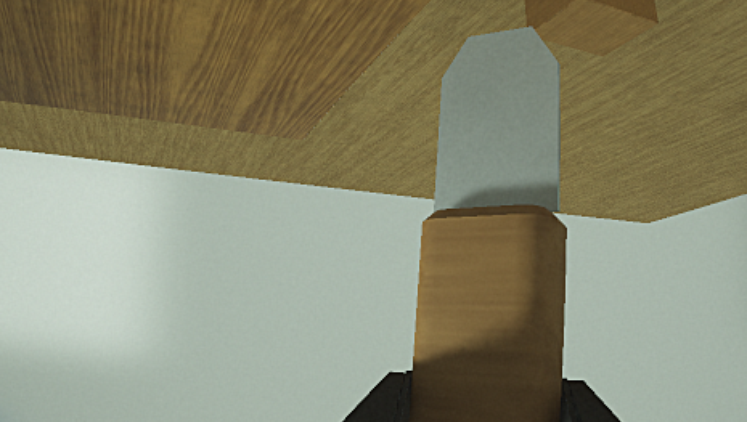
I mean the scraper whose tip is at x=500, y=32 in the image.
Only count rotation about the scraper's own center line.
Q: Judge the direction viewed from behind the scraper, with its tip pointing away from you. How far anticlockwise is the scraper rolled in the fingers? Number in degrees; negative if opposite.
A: 24
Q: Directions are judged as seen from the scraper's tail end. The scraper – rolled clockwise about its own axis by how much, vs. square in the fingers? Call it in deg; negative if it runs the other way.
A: -24
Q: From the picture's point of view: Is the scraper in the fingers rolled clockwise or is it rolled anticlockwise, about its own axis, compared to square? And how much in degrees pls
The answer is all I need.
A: Anticlockwise, 24 degrees
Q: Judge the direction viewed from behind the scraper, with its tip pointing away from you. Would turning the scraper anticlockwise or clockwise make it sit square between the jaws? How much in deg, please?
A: Clockwise, 24 degrees
